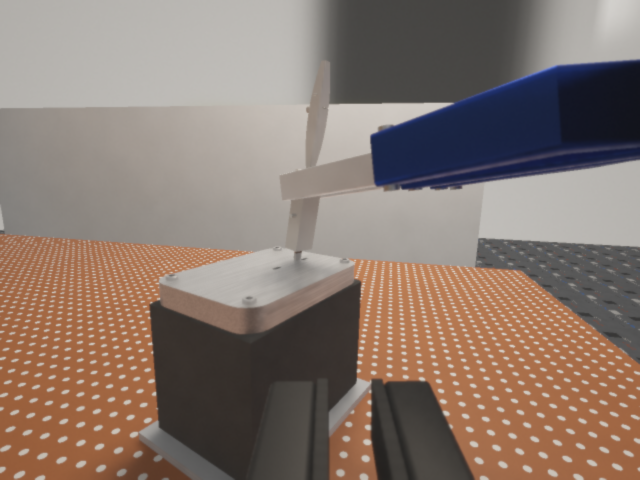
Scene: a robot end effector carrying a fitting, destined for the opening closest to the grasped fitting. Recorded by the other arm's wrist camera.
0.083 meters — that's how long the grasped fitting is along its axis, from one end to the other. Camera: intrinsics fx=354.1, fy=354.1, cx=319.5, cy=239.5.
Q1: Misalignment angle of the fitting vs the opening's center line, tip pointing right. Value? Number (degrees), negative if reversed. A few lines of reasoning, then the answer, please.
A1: Tip at [296, 259]
50 mm back along its center line: [313, 146]
If it were straight, that would be at [298, 145]
The difference has a component of 15.2 px right
At about 2.39 px/mm, that's 15.2 / 2.39 = 6.4 mm
Its back end leans asin(6.4 / 50) = 7° that way, so its tip points left
So: -7
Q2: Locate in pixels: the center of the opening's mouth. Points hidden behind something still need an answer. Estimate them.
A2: [303, 258]
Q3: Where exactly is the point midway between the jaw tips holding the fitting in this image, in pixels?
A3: [300, 187]
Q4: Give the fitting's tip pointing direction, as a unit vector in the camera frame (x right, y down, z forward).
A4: [-0.15, 0.96, 0.25]
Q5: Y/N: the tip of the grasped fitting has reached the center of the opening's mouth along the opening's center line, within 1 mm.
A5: Yes
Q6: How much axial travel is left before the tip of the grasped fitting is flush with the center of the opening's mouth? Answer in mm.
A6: 0.3 mm
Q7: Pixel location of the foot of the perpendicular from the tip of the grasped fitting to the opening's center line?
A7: [303, 258]
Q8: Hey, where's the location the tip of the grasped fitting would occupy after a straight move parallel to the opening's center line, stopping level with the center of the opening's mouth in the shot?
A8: [296, 260]
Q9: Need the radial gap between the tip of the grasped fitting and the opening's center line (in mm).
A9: 4.6
